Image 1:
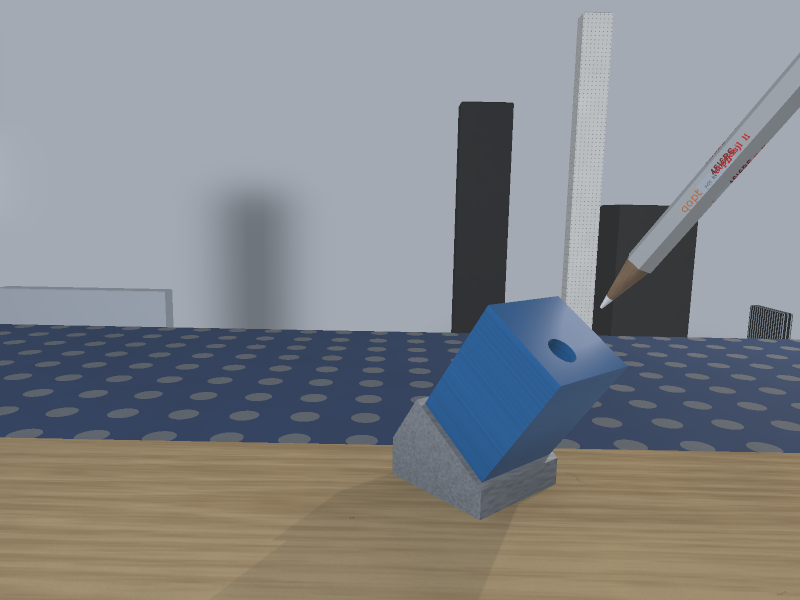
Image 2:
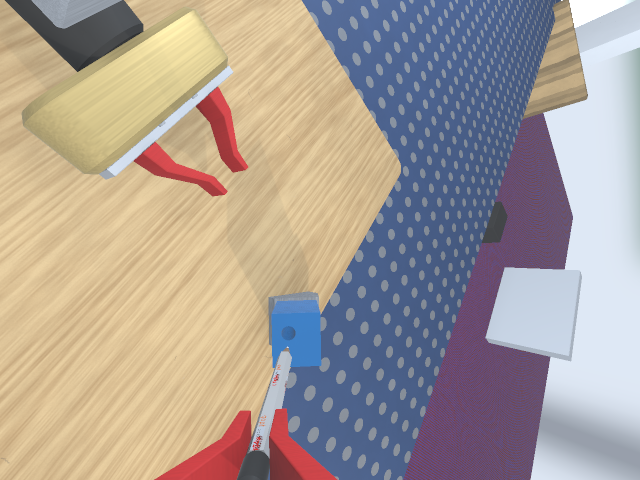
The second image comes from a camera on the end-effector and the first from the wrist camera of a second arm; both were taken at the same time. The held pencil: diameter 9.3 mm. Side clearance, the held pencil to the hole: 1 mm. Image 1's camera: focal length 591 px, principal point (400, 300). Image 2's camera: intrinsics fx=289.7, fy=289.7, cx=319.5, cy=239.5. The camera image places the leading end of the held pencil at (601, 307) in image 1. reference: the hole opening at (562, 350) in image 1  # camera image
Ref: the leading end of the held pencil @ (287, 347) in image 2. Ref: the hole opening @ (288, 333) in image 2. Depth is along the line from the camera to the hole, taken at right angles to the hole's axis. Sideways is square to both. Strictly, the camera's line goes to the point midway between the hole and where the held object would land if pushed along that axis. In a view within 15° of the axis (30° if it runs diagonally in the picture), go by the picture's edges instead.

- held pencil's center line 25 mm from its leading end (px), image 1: (650, 251)
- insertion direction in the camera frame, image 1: [-0.39, 0.74, 0.55]
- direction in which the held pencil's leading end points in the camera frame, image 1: [-0.41, 0.71, 0.58]
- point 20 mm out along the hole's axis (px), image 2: (287, 341)
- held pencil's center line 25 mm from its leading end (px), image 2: (284, 360)
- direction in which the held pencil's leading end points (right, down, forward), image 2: [-0.02, 0.03, 1.00]
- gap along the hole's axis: 19.8 mm
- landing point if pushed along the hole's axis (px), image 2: (288, 338)
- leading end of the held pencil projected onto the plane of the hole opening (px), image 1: (568, 348)
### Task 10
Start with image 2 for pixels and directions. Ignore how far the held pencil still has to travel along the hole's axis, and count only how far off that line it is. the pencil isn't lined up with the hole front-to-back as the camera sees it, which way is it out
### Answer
back, away from the camera
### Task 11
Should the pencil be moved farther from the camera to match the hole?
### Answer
No
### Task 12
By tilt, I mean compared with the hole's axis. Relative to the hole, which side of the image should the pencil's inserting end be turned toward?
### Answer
Left
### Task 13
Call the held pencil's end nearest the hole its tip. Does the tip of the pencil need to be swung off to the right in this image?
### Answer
No.
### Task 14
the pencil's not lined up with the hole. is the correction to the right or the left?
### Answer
to the left
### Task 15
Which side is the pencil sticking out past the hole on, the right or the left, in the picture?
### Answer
right
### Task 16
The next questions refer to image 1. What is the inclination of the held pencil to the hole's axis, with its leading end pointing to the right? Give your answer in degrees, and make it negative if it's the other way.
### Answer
-2
